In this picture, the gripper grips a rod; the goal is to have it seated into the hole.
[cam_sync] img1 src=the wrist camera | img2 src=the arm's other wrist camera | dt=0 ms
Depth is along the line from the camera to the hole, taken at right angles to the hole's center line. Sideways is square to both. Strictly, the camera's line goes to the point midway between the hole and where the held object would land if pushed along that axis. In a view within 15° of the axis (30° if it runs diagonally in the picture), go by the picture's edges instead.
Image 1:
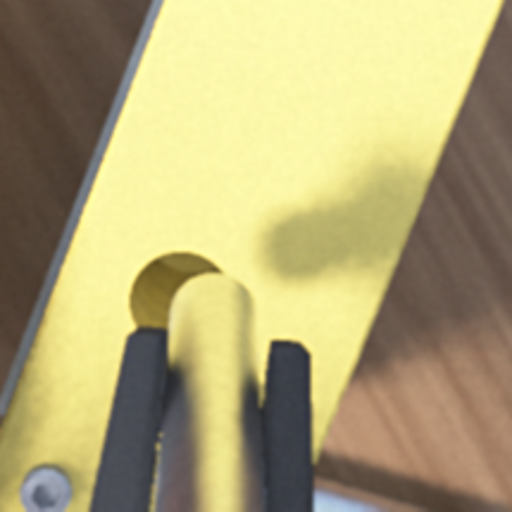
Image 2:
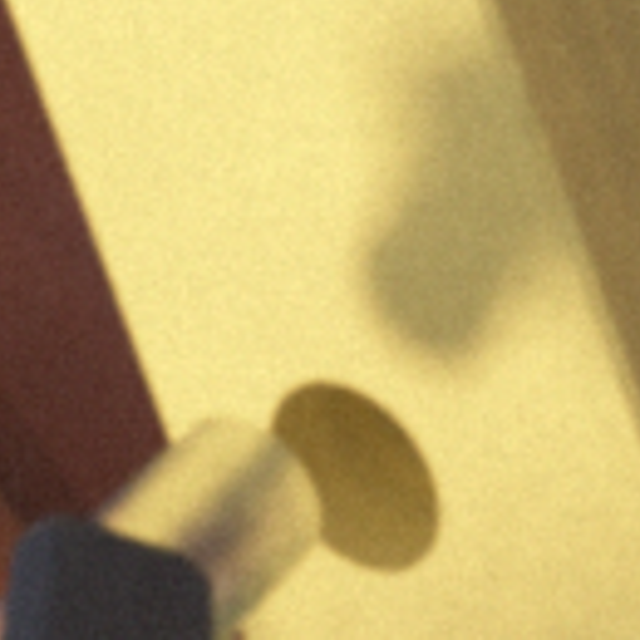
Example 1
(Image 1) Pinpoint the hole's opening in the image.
(181, 301)

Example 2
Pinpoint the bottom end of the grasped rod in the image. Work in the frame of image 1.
(213, 310)

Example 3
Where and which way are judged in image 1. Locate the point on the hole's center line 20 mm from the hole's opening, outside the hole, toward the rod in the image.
(161, 426)

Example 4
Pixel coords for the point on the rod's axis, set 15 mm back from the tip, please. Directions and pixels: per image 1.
(211, 412)

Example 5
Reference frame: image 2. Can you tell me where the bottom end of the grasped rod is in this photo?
(259, 483)

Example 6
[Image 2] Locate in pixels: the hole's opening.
(352, 476)

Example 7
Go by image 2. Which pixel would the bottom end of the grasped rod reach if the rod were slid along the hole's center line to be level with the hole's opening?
(358, 397)

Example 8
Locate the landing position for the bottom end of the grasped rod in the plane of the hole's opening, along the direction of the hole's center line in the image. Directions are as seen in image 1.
(218, 271)

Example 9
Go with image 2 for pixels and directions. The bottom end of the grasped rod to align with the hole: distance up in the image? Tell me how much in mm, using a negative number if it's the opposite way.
-2.3

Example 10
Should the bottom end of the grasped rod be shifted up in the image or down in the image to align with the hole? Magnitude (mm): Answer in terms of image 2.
2.3 mm down

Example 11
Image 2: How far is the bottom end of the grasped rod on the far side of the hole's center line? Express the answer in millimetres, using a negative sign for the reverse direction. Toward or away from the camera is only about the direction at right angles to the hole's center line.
-3.4

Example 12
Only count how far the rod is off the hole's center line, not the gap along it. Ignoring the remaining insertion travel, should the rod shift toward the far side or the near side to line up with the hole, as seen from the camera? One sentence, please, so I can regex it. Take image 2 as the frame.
It should shift toward the far side.

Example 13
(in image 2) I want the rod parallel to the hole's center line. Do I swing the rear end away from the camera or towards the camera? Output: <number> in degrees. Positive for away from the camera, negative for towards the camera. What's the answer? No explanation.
2

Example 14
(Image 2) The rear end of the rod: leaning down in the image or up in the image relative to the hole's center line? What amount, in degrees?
2 degrees down

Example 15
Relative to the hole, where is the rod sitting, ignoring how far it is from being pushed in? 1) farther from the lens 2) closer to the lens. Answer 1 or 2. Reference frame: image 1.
2
